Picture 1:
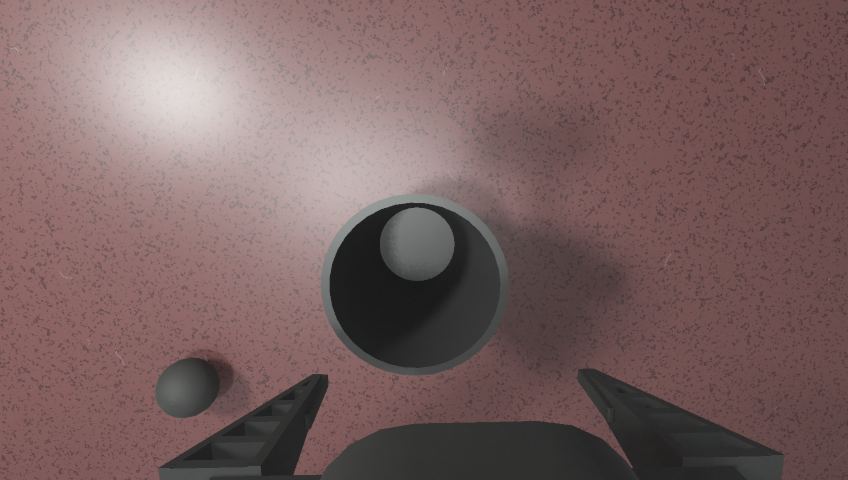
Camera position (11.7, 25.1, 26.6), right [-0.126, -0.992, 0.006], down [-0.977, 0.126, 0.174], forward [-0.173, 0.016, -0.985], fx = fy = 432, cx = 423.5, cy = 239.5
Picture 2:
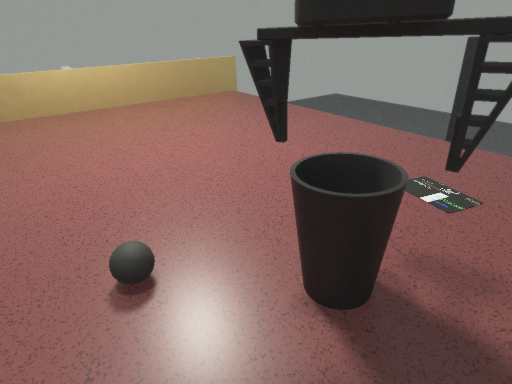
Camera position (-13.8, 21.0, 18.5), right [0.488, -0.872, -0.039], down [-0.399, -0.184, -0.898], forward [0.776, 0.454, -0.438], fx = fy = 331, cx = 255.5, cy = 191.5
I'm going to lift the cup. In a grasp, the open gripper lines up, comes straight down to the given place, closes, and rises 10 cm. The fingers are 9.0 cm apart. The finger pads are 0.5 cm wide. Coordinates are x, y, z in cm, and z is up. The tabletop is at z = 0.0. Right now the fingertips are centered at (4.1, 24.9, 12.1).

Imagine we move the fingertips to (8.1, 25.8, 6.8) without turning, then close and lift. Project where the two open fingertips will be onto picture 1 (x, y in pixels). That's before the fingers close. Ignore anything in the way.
(319, 247) and (512, 243)

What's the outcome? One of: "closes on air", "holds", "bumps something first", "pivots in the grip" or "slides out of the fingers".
holds

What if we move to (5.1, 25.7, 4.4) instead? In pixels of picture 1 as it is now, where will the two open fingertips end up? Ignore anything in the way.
(342, 292) and (510, 289)

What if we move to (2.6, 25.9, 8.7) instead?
(327, 373) and (529, 369)

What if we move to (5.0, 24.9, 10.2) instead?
(335, 334) and (558, 330)

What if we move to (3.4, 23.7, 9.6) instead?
(371, 362) and (585, 357)

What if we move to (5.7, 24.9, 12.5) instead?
(318, 341) and (577, 336)

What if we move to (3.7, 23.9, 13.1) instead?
(354, 400) and (619, 394)

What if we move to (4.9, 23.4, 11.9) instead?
(368, 350) and (615, 344)

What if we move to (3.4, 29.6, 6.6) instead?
(260, 349) and (443, 345)
